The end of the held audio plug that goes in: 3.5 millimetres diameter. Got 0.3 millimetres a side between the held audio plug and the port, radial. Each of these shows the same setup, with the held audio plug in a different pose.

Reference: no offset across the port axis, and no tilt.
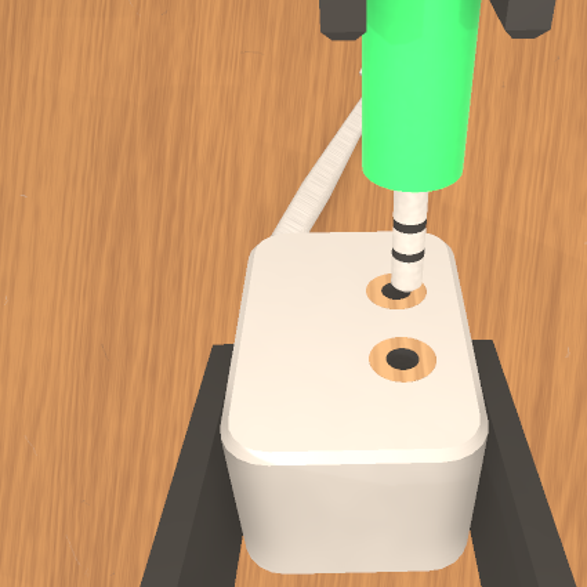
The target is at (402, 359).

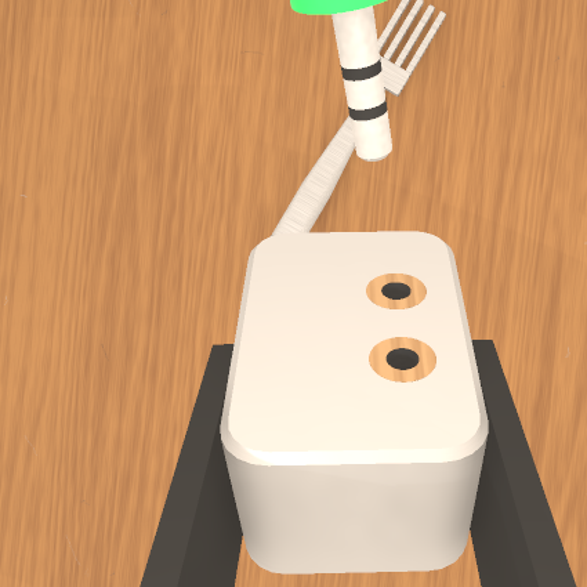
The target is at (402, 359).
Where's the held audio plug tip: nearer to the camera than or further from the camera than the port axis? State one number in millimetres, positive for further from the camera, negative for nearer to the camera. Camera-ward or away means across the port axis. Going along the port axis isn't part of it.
-0.2

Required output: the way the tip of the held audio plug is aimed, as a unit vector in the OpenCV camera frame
[0.16, 0.68, 0.71]

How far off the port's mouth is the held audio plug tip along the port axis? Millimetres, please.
26.3 mm

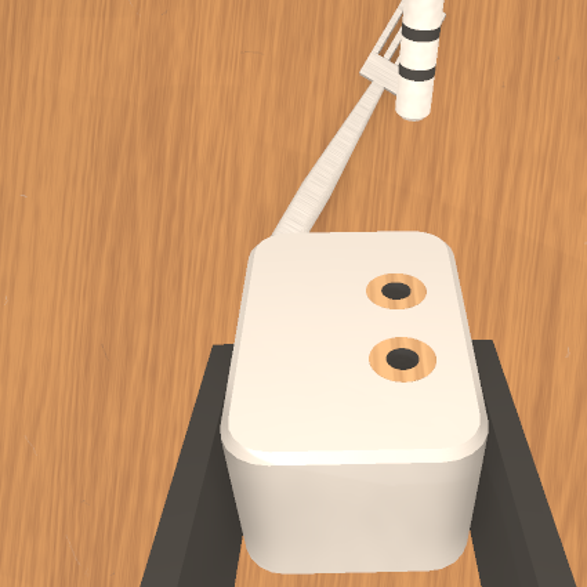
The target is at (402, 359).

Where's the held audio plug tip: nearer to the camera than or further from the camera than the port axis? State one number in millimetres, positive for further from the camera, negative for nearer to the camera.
5.3

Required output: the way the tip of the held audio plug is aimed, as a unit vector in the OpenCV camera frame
[-0.05, 0.62, 0.78]

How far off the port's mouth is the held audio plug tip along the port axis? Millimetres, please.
28.0 mm

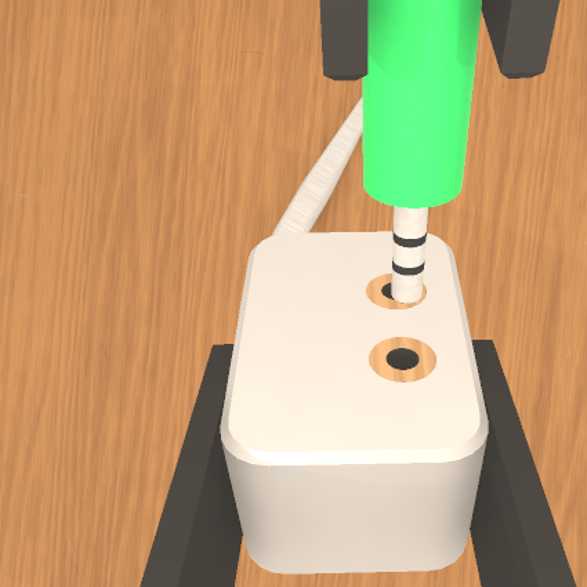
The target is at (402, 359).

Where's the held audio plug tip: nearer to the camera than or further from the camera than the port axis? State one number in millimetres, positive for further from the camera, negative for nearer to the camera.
-0.1

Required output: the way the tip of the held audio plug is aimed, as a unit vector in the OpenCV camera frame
[0.00, 0.69, 0.72]

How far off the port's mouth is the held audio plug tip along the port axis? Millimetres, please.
9.5 mm

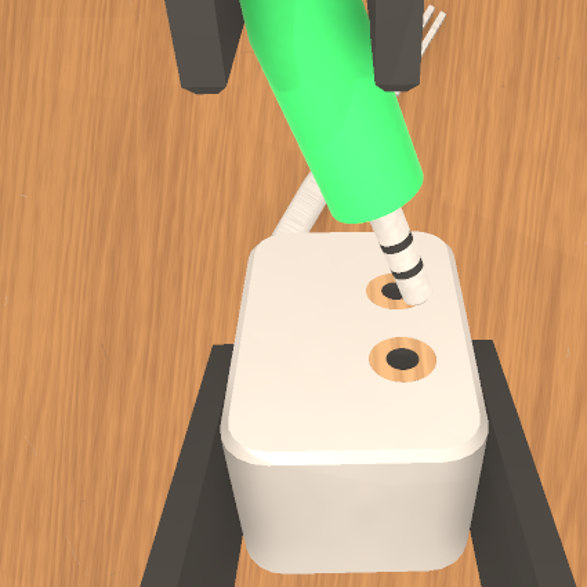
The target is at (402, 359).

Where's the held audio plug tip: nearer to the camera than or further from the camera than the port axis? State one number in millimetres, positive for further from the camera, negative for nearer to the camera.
-0.6

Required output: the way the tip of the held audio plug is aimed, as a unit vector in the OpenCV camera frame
[0.36, 0.63, 0.68]

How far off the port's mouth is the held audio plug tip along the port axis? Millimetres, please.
10.0 mm

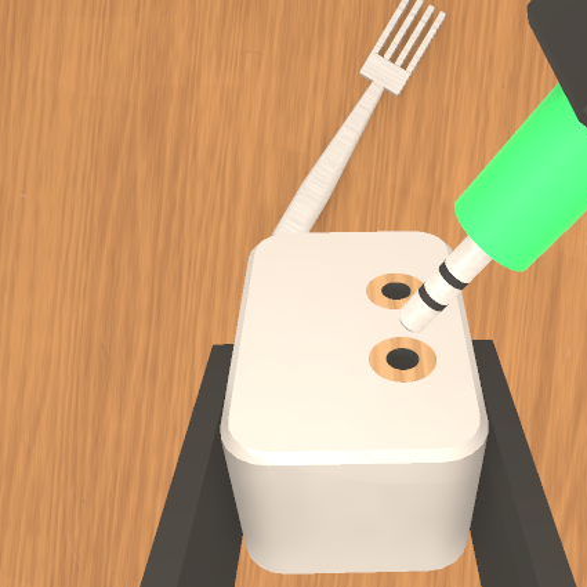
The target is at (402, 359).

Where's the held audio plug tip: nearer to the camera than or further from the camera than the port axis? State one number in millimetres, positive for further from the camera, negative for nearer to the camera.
-3.1

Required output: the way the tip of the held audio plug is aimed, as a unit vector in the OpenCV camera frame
[-0.57, 0.56, 0.60]

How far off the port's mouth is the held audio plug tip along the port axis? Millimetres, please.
8.1 mm

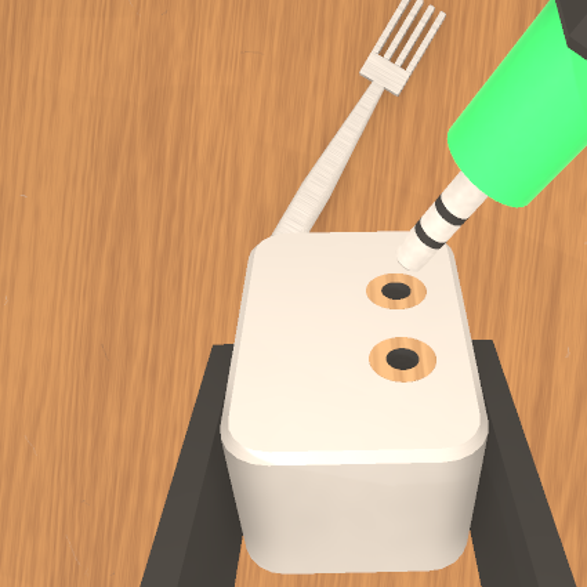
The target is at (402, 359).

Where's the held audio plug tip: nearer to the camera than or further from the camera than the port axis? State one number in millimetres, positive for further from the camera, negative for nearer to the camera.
-2.2

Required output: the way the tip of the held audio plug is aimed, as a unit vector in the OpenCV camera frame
[-0.51, 0.46, 0.73]

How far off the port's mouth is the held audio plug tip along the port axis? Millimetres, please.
15.8 mm

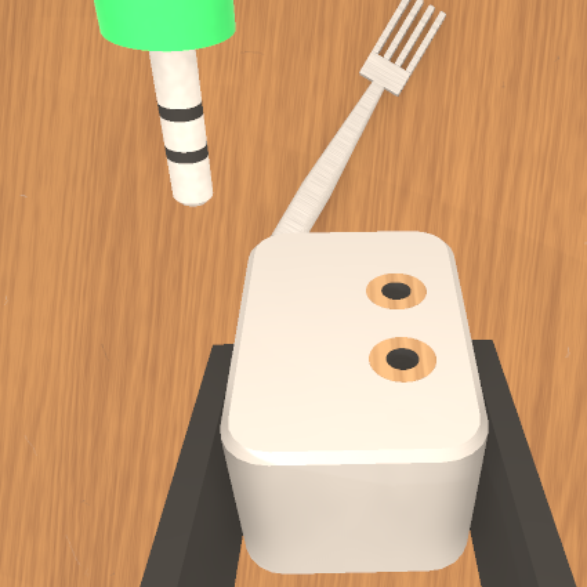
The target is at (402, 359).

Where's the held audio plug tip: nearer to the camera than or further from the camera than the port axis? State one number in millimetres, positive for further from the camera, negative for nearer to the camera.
-5.6

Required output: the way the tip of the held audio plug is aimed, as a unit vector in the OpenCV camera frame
[-0.05, 0.69, 0.72]

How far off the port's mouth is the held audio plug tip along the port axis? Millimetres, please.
25.8 mm
